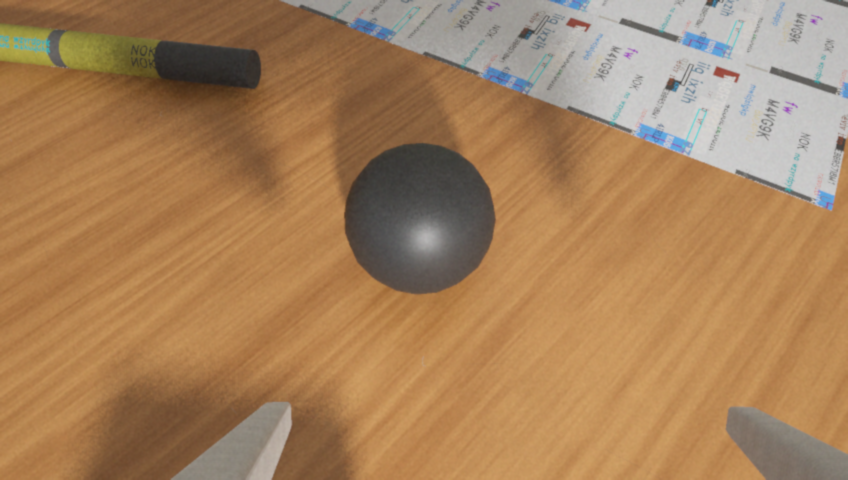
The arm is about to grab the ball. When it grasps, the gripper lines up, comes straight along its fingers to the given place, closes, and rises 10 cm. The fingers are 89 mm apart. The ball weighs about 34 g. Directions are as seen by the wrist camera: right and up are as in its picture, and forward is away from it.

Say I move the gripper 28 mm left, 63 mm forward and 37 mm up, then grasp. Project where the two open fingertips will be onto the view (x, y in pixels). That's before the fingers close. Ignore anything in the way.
[251, 237] and [531, 240]

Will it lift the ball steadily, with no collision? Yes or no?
Yes

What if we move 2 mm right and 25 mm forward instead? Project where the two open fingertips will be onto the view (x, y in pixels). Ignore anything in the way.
[322, 382] and [679, 386]

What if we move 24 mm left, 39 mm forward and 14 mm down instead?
[236, 420] and [560, 423]
